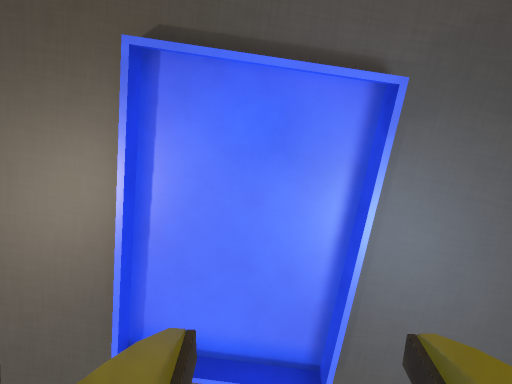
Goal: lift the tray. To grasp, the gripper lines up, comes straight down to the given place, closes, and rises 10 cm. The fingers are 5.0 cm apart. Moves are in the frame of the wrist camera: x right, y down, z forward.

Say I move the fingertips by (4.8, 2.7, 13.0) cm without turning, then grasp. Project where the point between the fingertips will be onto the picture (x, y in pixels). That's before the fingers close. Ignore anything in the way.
(353, 298)

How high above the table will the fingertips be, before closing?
2.9 cm

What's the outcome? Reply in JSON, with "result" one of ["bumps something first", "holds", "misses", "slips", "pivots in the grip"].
{"result": "misses"}
